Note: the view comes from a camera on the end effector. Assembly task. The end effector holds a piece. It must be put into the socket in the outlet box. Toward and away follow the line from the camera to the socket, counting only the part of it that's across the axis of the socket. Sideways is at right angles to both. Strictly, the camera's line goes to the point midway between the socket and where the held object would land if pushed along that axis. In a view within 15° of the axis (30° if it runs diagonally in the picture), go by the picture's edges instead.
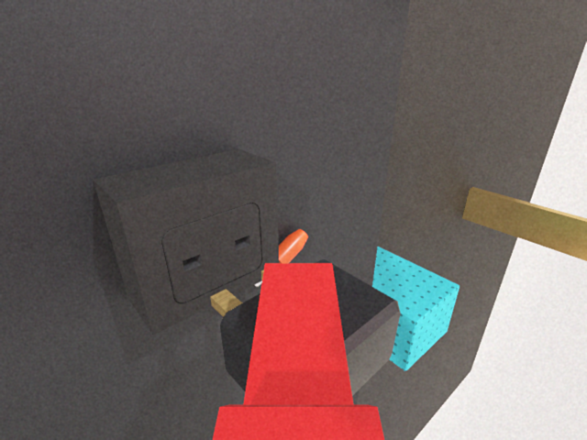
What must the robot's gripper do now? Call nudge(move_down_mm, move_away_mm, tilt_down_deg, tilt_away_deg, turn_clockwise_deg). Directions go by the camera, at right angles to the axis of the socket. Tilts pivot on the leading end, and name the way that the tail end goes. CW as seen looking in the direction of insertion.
nudge(-3.1, -6.7, 1, -2, 0)
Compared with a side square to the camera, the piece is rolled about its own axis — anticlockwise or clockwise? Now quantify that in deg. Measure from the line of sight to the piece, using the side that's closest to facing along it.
Clockwise, 35°
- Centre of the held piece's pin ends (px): (243, 283)
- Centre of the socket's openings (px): (218, 252)
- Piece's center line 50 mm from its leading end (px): (347, 366)
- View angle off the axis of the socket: 40°
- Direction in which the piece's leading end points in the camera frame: [-0.69, -0.36, 0.63]
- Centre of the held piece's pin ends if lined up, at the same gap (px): (239, 268)
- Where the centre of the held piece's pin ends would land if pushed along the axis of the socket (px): (223, 266)
